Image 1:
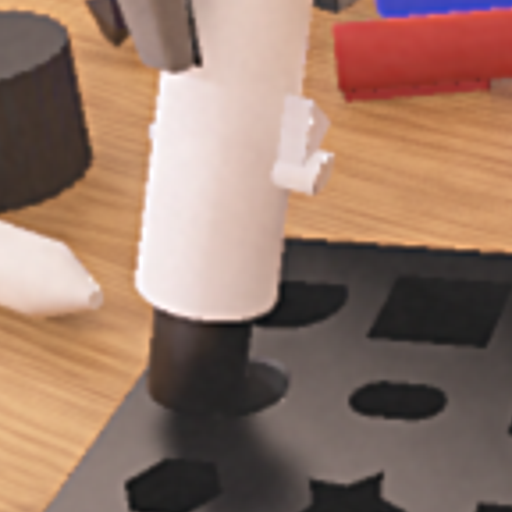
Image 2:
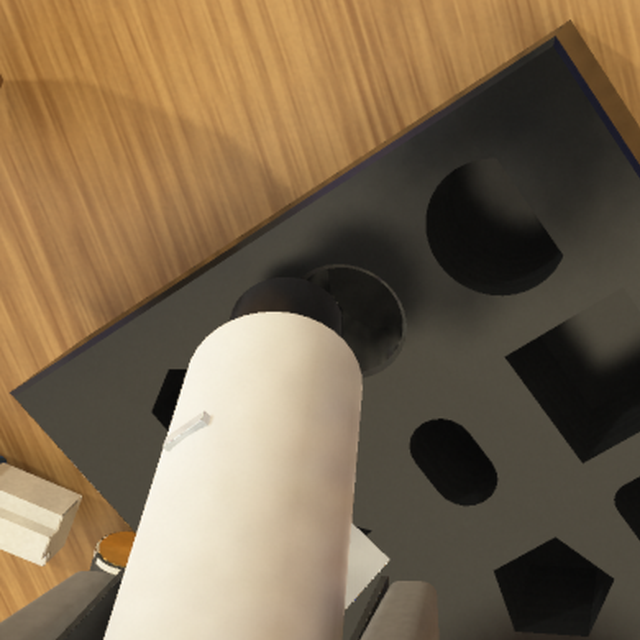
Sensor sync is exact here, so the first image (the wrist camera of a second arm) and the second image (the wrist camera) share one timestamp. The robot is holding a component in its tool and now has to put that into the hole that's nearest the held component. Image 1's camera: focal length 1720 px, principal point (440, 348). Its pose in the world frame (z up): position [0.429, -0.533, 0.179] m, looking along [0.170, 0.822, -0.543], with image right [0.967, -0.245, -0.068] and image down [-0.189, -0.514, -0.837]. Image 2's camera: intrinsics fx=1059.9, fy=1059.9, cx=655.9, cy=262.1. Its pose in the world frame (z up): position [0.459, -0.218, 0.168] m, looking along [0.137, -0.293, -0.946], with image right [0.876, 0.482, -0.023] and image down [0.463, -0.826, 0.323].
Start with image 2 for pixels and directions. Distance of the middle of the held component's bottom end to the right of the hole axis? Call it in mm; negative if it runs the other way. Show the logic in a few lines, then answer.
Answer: Tip at (288, 324), hole at (345, 322)
Gap along the axis ≈ 2.3 mm
Pushed straight in, it lands at (293, 318)
Its miss has a component of 51.3 px to the left
Scale that way ≈ 6.64 px/mm
Offset = 51.3 / 6.64 = 7.7 mm
So: -7.7
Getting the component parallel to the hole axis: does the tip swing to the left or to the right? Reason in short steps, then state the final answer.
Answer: Tip at (288, 324)
50 mm back along its center line: (248, 533)
If it were straight, that would be at (117, 507)
The difference has a component of 118.1 px to the right
At about 9.51 px/mm, that's 118.1 / 9.51 = 12.4 mm
Its back end leans asin(12.4 / 50) = 14° that way, so its tip points to the left
So: Right
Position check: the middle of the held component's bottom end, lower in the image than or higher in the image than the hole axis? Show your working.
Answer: Tip at (288, 324), hole at (345, 322)
Gap along the axis ≈ 2.3 mm
Pushed straight in, it lands at (293, 318)
Its miss has a component of 3.9 px toward the top of the picture
Scale that way ≈ 6.25 px/mm
Offset = 3.9 / 6.25 = 0.6 mm
So: Higher
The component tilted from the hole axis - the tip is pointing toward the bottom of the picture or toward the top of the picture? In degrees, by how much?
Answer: Up, 5°
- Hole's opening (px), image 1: (236, 385)
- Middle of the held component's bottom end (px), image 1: (194, 392)
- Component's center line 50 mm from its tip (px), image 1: (229, 101)
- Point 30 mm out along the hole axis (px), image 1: (210, 226)
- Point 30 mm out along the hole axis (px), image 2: (271, 414)
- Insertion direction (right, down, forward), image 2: [0.02, -0.32, 0.95]
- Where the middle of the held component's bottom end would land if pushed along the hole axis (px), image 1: (196, 404)
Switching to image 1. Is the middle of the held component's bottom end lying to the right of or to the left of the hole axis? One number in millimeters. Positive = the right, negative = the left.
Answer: -6.9
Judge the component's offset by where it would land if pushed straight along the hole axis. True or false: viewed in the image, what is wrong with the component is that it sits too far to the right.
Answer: False
